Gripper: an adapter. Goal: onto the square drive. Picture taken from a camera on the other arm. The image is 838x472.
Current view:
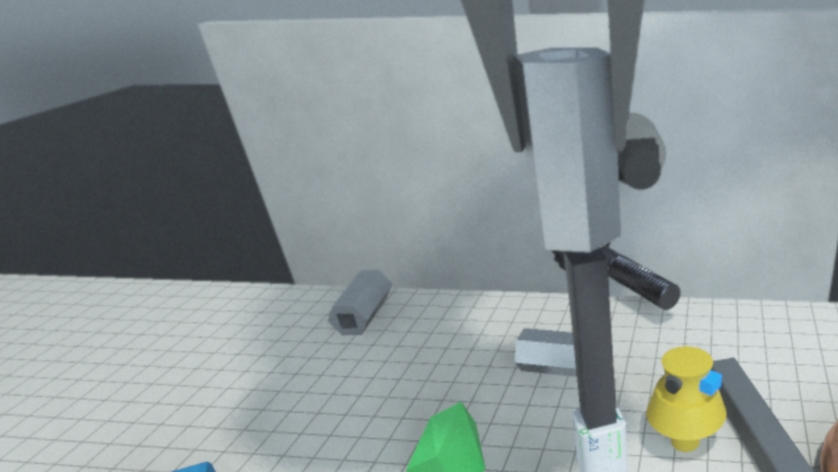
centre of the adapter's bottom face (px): (578, 235)
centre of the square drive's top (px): (585, 254)
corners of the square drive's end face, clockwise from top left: (563, 250), (597, 244), (608, 259), (572, 265)

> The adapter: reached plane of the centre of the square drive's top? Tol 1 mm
no
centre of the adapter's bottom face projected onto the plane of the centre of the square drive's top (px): (579, 253)

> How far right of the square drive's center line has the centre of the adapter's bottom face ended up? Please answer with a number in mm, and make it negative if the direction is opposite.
-1.4

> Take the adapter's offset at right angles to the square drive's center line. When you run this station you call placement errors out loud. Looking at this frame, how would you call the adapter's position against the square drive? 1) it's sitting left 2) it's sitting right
1

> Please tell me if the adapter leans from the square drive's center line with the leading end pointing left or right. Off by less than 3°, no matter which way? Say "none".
none
